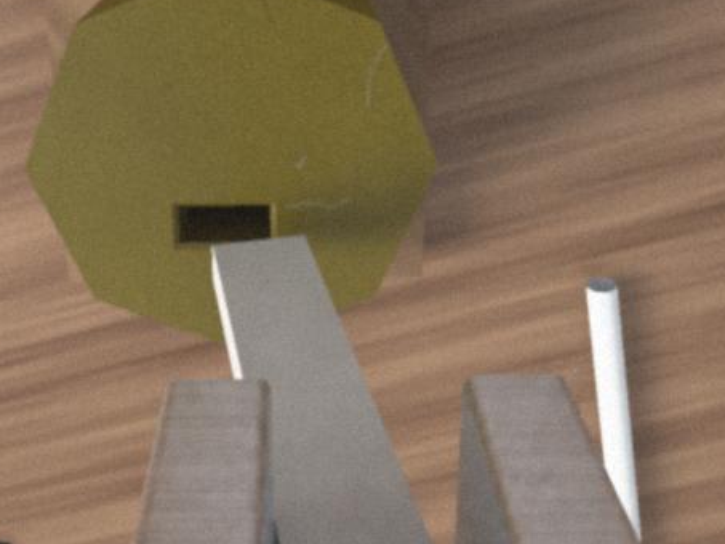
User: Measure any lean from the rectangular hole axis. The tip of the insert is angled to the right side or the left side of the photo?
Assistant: It is angled to the left side.

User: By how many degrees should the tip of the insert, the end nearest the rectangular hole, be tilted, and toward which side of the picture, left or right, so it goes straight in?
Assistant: 12° to the right

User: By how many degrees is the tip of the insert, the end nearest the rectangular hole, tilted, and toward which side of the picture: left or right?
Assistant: 12° to the left

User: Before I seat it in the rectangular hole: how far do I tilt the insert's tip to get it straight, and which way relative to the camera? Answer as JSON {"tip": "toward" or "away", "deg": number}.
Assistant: {"tip": "away", "deg": 3}

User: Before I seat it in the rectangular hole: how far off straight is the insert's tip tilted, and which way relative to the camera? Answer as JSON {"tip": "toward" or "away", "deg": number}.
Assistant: {"tip": "toward", "deg": 3}

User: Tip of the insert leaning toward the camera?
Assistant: Yes

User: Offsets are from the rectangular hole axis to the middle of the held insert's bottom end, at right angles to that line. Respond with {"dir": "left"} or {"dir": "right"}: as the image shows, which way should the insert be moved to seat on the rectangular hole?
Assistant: {"dir": "left"}

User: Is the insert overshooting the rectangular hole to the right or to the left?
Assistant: right

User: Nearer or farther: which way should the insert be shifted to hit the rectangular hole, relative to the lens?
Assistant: Nearer

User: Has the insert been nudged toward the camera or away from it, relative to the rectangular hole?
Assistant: Away from it
